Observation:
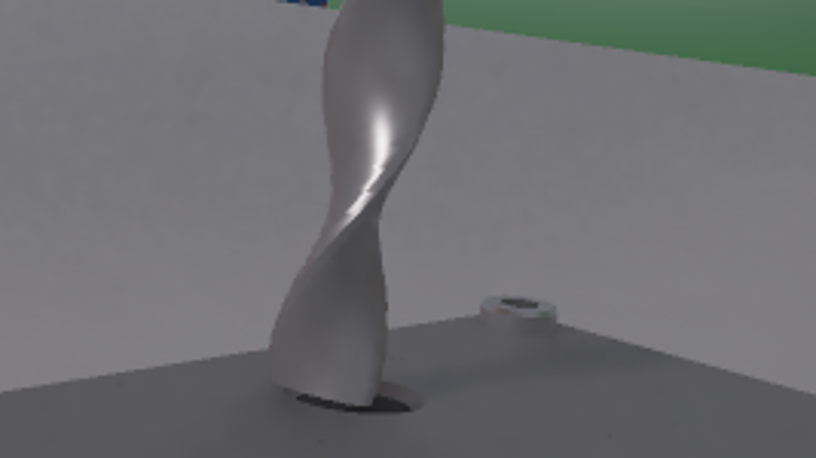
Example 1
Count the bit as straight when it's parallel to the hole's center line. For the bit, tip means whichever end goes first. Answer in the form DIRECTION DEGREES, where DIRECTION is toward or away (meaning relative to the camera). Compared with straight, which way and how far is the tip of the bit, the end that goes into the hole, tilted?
toward 3

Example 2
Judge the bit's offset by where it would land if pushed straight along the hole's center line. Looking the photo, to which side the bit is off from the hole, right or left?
Left

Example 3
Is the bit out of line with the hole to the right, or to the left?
left

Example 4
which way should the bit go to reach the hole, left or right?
right

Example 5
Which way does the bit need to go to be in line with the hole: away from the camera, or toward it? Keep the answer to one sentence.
It needs to go away from the camera.

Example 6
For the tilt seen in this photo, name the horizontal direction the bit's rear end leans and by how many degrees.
Right, 5°

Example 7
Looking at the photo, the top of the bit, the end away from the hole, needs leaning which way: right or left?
left

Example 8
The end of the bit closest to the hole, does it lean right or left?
It leans left.
